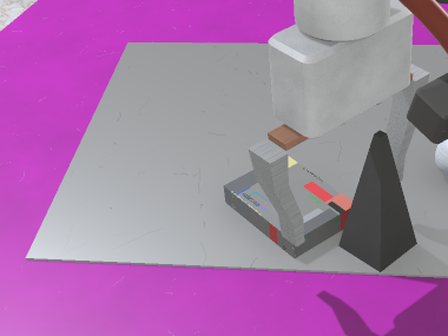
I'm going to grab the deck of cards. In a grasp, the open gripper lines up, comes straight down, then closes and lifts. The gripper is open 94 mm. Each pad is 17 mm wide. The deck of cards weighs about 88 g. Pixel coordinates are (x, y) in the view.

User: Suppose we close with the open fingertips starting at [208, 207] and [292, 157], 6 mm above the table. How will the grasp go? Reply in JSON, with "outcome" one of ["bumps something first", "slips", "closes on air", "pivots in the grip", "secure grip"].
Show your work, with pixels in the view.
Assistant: Way in: clear.
The fingers overlap it by 12 mm from their tips.
Width at the pads: 64 mm
Once gripped, the pads press on it head-on.
Weight: about 88 g
Center of mass: [289, 203], 44 mm horizontally from the middle of where it's gripped
The pads can hold that.
Answer: {"outcome": "secure grip"}
